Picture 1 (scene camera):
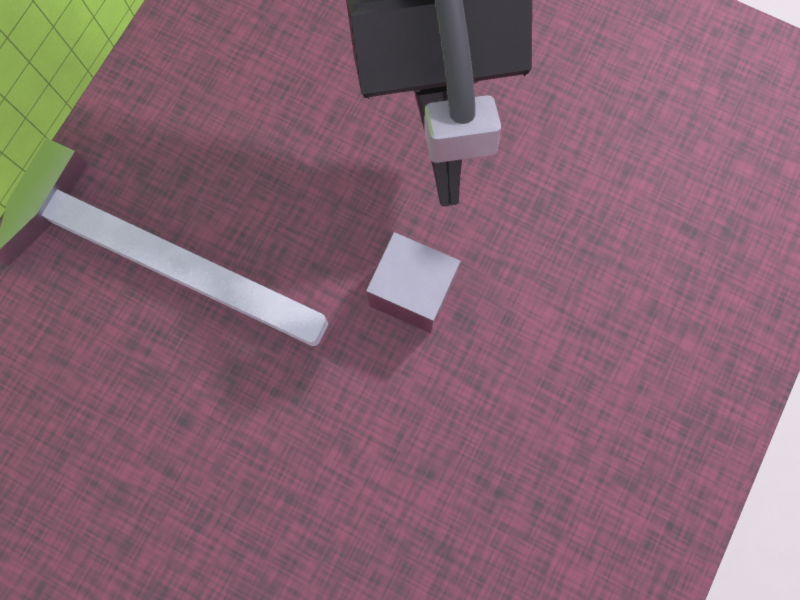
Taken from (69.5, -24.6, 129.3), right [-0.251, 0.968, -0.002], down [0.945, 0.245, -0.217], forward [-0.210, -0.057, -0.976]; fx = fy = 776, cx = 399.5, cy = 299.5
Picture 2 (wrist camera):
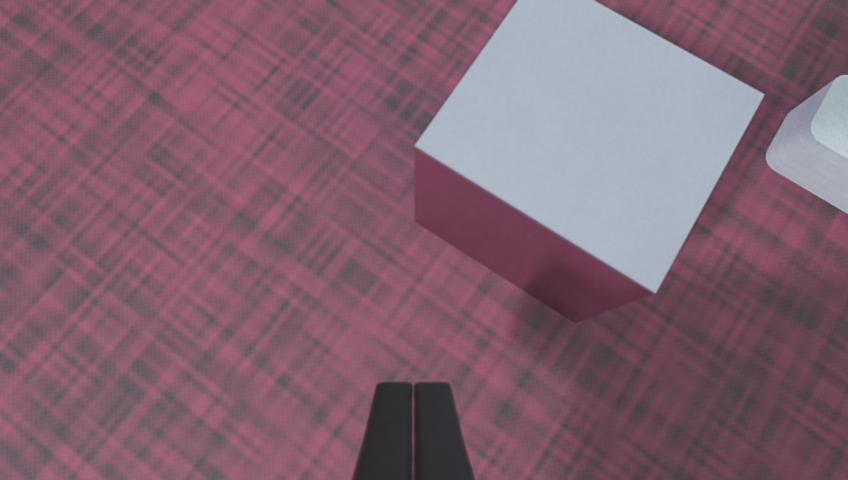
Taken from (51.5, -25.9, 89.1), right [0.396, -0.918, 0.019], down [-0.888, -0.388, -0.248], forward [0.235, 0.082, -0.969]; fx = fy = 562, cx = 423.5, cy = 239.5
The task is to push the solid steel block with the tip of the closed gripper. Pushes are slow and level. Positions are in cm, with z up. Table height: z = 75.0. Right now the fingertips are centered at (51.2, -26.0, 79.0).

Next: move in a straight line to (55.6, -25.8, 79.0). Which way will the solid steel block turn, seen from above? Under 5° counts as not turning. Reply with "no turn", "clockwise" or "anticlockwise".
clockwise

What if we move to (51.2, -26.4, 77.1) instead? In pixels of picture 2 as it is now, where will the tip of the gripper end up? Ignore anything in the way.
(433, 408)

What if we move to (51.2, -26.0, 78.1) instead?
(413, 401)

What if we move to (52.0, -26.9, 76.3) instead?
(466, 382)
